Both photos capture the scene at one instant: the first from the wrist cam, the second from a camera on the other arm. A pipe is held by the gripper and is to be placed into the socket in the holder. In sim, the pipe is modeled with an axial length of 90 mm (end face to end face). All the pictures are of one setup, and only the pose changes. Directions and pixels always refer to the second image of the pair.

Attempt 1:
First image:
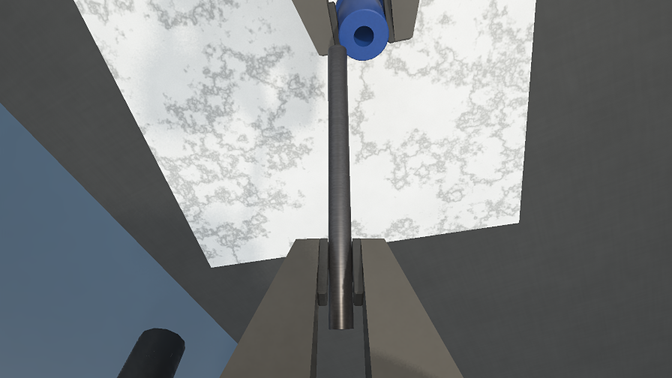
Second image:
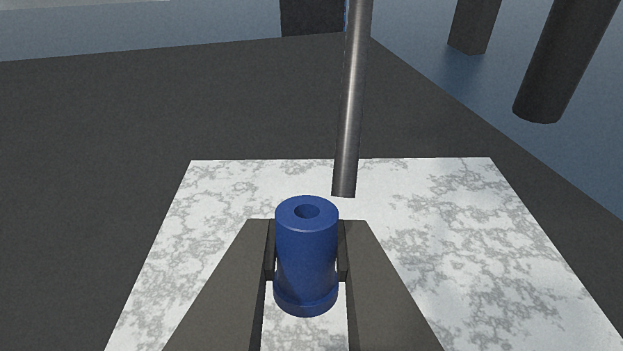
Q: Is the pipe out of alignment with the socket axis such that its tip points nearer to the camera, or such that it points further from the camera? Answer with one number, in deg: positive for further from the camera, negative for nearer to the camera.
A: -28
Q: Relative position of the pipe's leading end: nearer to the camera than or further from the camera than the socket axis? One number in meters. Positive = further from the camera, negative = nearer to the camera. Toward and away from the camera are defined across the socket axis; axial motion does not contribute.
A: 0.0027

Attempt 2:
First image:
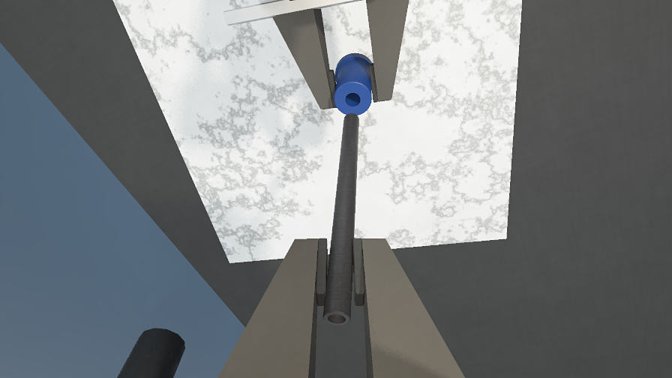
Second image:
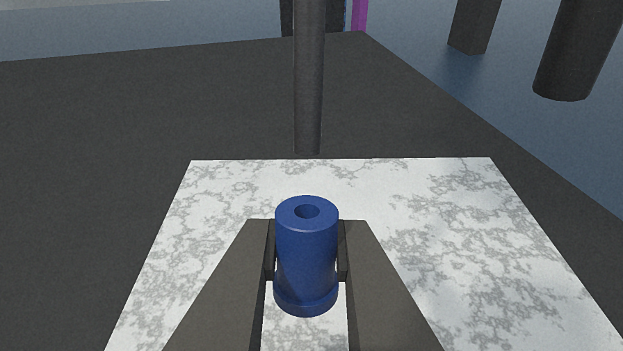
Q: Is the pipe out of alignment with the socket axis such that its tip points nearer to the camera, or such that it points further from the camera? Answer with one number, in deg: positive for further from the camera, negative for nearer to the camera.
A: 0
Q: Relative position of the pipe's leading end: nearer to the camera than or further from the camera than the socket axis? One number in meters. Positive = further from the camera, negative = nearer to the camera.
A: 0.0001

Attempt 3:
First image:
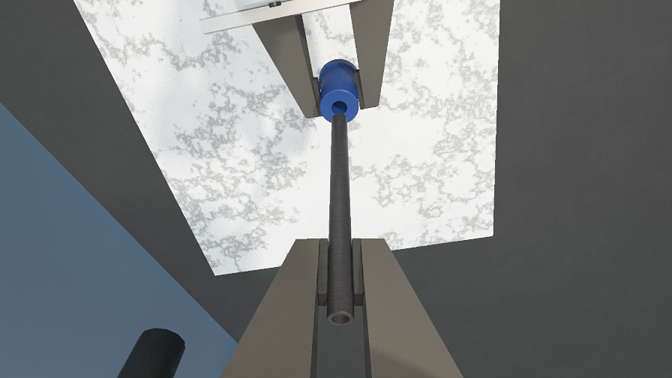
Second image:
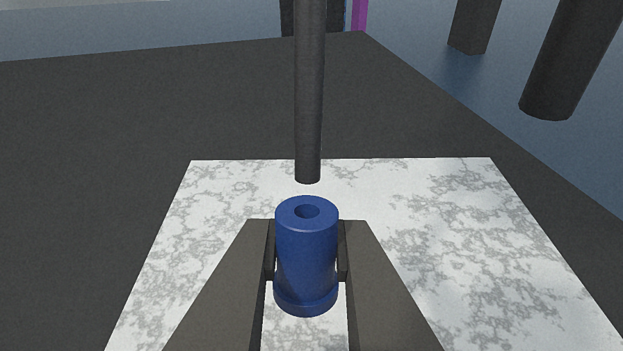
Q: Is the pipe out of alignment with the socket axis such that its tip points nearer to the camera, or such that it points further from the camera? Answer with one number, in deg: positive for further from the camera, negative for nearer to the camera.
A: 0
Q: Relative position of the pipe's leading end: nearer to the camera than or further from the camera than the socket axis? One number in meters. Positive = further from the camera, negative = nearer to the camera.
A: 0.0000

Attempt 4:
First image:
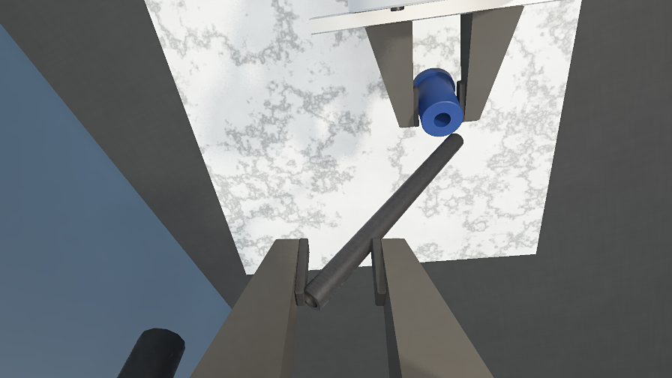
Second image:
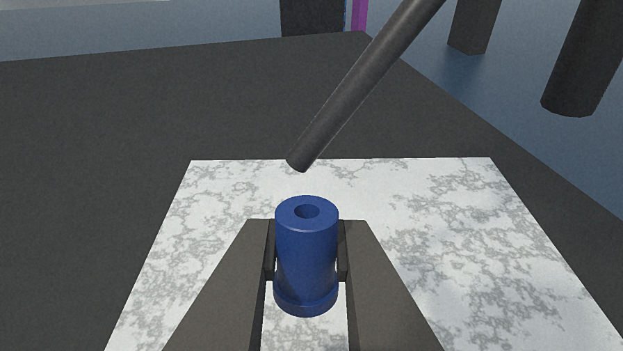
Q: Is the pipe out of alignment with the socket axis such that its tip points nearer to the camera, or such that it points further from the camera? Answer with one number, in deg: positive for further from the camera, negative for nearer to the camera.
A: 8
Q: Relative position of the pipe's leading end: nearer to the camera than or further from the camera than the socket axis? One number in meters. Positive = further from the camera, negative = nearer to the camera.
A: 0.0017

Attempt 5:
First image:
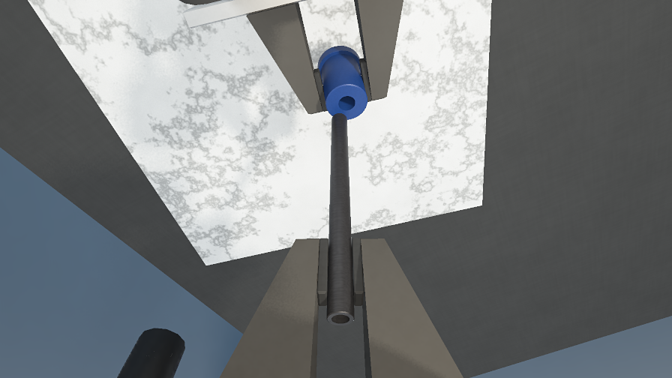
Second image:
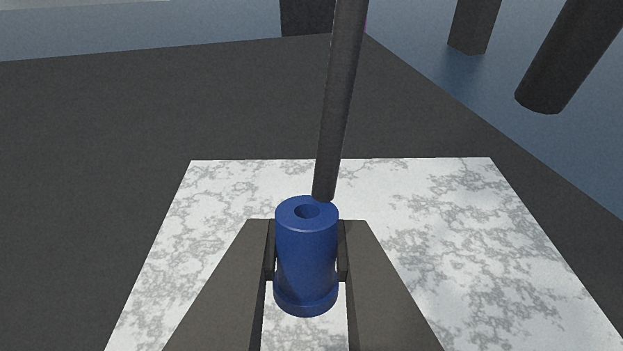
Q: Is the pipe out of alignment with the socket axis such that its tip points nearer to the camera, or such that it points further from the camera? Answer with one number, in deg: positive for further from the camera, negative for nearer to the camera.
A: 7
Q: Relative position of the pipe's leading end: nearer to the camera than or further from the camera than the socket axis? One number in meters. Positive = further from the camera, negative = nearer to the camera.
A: 0.0067
